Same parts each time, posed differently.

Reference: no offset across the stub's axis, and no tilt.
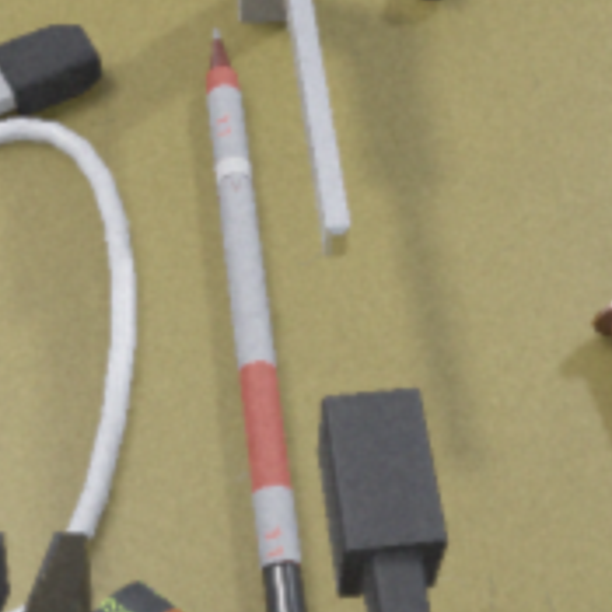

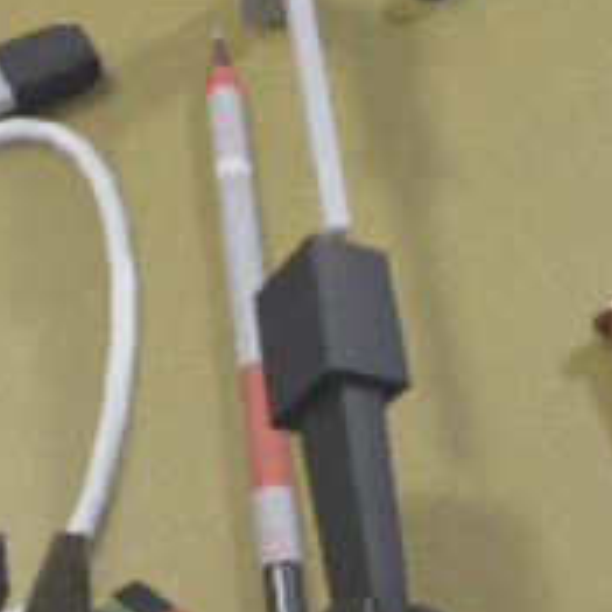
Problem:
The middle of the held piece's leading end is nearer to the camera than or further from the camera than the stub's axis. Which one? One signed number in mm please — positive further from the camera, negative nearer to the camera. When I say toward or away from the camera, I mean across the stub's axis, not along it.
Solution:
-2.1
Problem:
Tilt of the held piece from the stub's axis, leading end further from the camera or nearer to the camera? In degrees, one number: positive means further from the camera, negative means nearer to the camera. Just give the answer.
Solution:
1
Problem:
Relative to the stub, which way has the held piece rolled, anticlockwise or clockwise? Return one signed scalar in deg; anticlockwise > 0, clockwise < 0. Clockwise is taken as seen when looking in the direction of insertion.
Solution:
-29
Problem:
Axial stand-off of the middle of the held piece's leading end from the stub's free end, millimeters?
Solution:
6.5 mm

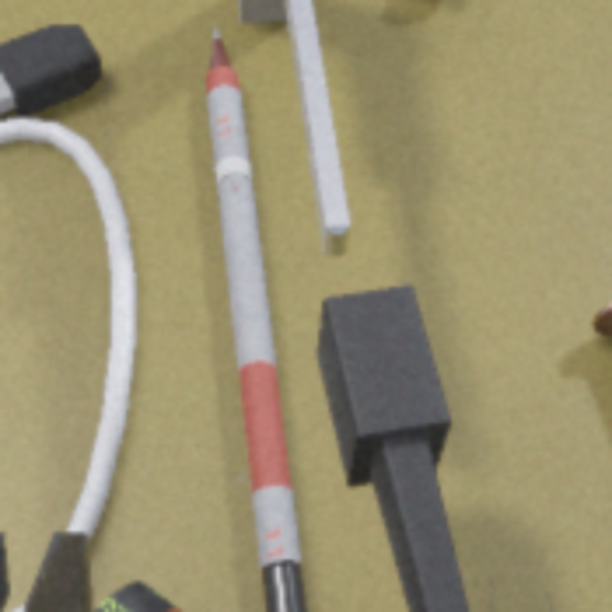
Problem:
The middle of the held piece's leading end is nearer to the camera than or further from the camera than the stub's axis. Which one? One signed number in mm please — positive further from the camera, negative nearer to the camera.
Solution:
4.1
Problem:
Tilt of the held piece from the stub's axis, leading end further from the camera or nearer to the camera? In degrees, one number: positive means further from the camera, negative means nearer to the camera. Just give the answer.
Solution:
-2
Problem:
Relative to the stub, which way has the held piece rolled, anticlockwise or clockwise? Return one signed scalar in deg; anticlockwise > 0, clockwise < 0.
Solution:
-1
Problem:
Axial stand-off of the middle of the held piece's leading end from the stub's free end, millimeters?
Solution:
12.9 mm

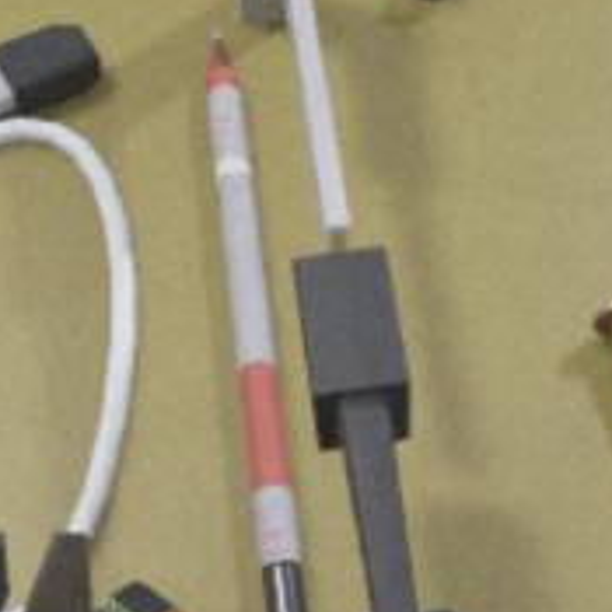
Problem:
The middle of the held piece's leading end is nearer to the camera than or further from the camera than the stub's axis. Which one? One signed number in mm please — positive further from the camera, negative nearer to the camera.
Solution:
-1.9
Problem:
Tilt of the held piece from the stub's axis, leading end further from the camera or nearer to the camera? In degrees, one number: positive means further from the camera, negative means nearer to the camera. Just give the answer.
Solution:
0
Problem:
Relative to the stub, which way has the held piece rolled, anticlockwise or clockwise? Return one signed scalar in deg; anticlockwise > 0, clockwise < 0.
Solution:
5
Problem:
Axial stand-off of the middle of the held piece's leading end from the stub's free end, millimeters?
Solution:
9.0 mm

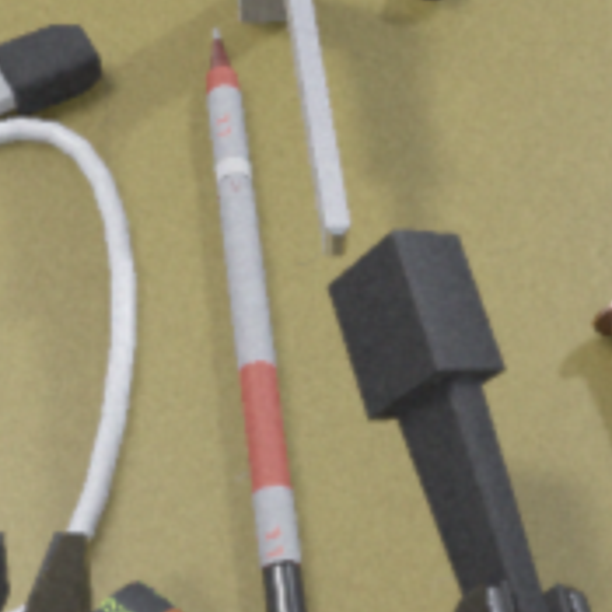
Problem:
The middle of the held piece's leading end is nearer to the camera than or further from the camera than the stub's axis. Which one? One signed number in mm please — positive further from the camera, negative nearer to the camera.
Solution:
1.6
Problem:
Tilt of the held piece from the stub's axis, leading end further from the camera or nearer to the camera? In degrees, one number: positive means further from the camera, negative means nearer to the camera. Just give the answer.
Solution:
-10
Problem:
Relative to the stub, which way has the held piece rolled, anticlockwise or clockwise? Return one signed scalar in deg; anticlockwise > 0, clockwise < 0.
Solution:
-31
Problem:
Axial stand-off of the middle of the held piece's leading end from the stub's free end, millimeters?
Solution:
3.7 mm

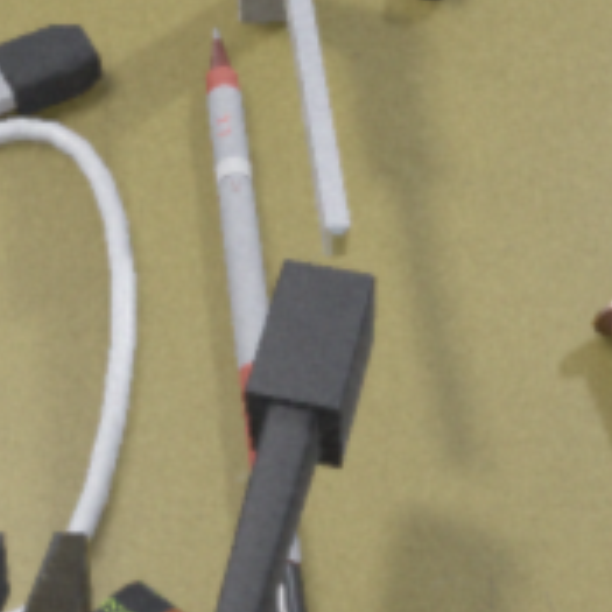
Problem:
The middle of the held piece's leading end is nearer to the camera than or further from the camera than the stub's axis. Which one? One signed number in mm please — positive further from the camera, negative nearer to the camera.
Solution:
-0.9
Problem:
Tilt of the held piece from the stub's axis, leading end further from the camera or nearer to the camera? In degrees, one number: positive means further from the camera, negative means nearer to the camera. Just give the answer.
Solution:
3
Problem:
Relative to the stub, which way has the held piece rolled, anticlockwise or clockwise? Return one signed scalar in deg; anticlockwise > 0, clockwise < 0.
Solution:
4
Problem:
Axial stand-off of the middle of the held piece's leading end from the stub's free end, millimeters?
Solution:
11.1 mm
